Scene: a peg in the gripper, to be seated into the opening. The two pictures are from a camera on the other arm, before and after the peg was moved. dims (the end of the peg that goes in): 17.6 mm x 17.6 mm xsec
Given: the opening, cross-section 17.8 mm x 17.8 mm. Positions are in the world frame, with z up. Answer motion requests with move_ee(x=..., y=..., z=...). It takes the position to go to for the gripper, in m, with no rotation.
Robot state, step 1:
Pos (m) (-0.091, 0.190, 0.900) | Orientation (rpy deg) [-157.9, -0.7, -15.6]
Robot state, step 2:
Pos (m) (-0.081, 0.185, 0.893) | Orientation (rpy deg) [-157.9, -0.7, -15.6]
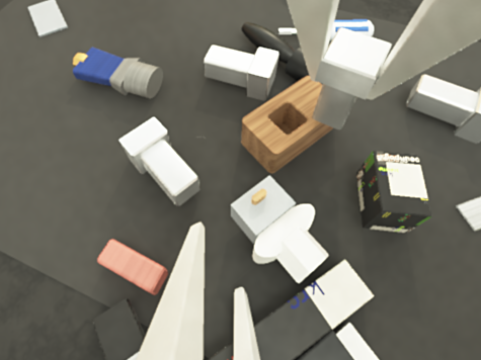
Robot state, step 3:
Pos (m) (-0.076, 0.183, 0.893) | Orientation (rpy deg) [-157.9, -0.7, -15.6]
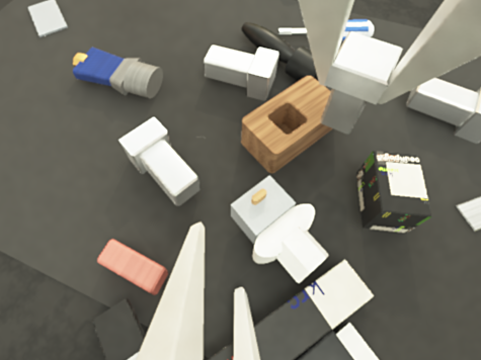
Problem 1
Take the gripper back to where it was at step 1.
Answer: move_ee(x=-0.091, y=0.190, z=0.900)
